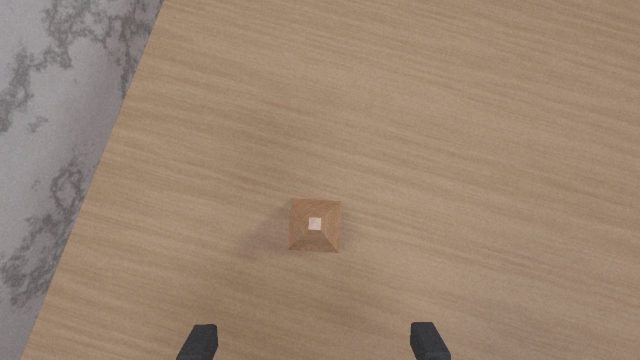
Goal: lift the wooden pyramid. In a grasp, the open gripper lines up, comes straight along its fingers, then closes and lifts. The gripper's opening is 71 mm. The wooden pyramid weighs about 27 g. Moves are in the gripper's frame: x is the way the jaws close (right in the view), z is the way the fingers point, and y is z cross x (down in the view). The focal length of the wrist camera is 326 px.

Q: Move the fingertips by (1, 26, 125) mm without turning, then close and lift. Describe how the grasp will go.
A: The fingers miss it, and close on air.

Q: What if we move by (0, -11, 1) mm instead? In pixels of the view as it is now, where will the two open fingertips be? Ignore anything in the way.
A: (217, 305) and (410, 304)

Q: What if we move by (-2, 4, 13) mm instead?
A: (222, 322) and (395, 320)

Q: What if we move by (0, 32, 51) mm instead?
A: (248, 324) and (379, 323)

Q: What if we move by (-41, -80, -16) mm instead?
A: (29, 111) and (292, 111)

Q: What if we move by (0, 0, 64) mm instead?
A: (250, 260) and (377, 259)

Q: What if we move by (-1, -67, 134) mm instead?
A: (263, 132) and (360, 132)
